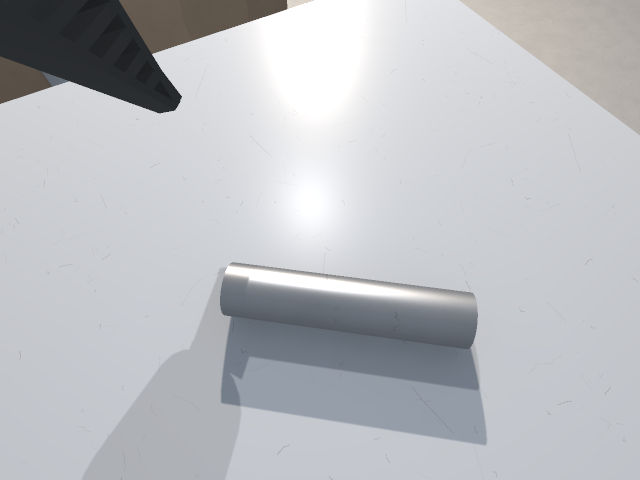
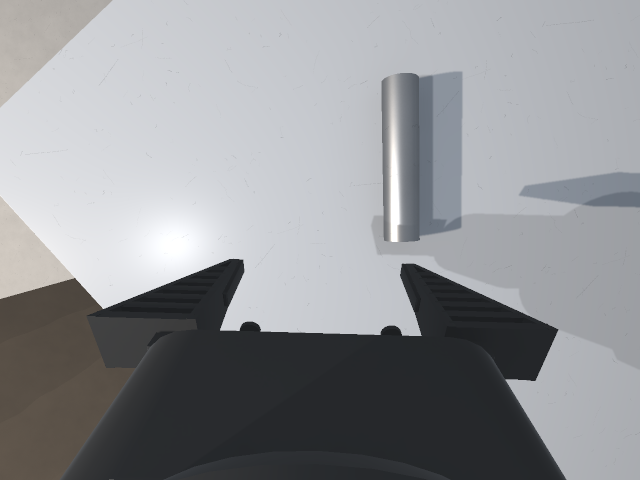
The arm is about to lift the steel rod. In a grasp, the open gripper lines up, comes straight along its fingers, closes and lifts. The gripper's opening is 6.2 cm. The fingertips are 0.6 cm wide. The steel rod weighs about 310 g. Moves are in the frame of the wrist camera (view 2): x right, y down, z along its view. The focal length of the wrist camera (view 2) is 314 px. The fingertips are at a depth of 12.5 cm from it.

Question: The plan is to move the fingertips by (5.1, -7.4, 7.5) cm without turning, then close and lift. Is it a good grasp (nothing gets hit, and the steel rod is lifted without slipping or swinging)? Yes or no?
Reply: Yes
